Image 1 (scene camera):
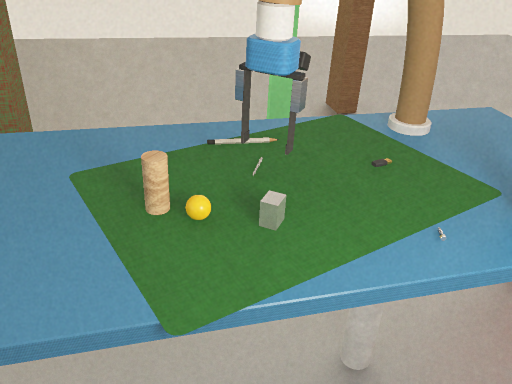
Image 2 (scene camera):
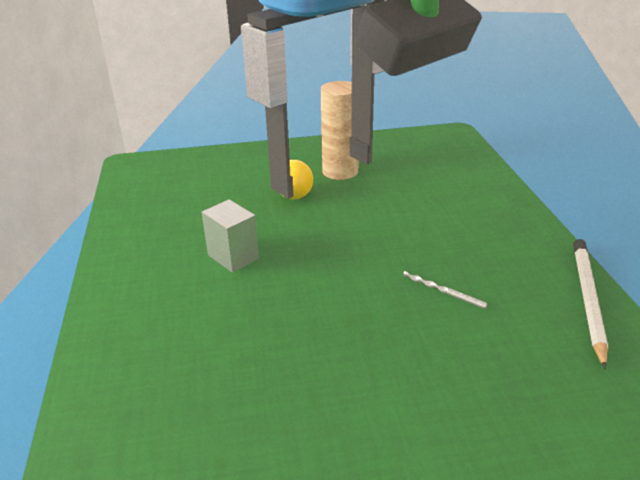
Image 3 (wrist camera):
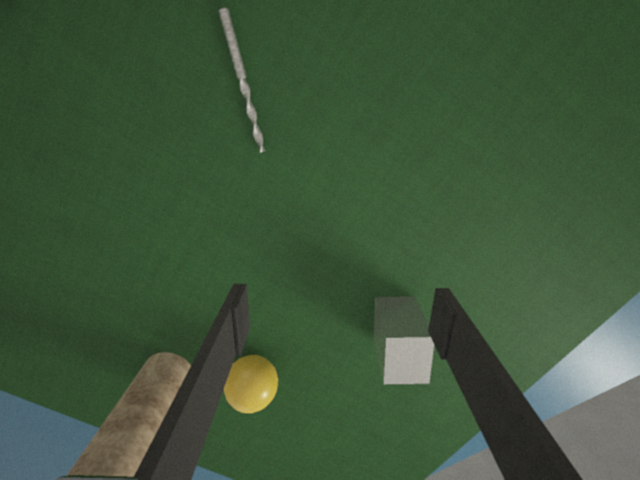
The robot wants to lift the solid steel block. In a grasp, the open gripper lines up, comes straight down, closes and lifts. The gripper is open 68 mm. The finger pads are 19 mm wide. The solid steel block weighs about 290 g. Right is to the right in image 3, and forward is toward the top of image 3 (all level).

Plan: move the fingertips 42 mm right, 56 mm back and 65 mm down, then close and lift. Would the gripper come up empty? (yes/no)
no
